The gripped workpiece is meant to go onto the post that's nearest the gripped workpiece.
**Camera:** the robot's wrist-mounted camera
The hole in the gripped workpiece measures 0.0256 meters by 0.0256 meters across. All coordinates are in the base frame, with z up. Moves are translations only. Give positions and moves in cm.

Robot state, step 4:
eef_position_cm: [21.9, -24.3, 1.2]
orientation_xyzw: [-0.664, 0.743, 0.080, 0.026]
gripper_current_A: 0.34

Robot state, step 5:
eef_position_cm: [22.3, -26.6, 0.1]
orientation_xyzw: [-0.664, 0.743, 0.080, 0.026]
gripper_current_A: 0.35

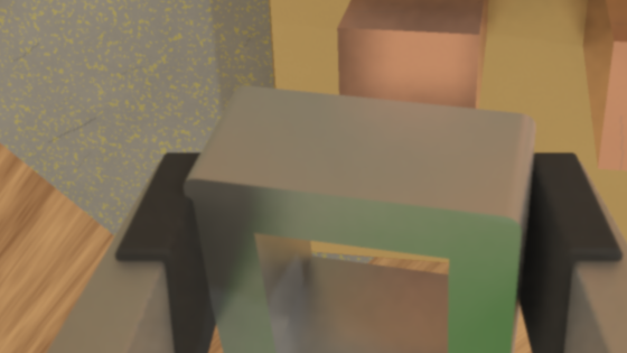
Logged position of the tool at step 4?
[21.9, -24.3, 1.2]

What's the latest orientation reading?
[-0.664, 0.743, 0.080, 0.026]

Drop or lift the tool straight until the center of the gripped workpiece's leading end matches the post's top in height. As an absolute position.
[22.3, -26.6, -2.7]

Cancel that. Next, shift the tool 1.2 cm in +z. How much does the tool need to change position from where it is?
[0.0, 0.0, 1.2]
